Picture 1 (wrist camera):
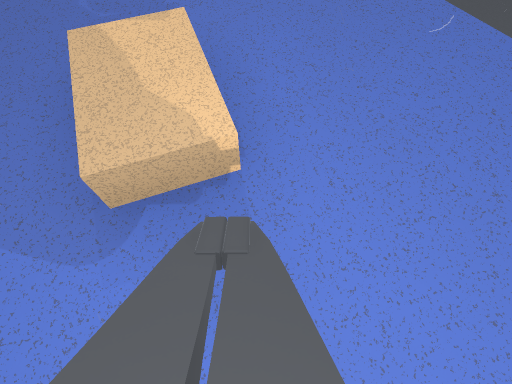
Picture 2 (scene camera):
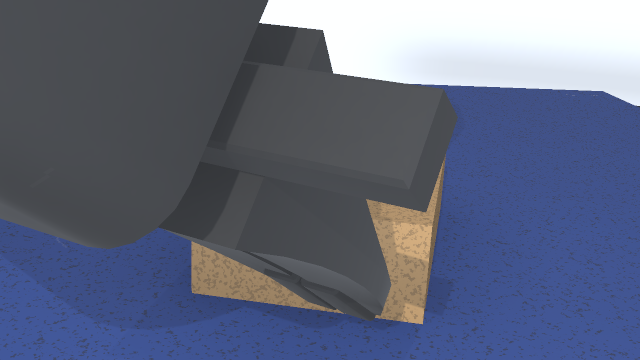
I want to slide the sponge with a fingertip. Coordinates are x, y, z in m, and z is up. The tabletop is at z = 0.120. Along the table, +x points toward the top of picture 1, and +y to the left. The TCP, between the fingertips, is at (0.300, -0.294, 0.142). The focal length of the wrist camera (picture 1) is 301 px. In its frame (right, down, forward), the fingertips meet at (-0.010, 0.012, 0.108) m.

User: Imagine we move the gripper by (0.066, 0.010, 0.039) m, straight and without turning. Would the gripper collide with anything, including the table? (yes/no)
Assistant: no

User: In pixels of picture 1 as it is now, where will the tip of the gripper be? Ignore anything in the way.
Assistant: (199, 8)

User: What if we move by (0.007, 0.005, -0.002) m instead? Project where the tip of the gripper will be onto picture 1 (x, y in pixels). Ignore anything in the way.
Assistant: (215, 211)

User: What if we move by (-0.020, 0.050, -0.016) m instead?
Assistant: (95, 292)

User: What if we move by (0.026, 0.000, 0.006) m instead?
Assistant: (229, 157)

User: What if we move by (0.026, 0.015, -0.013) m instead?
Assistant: (198, 182)

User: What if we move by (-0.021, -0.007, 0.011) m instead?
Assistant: (246, 277)
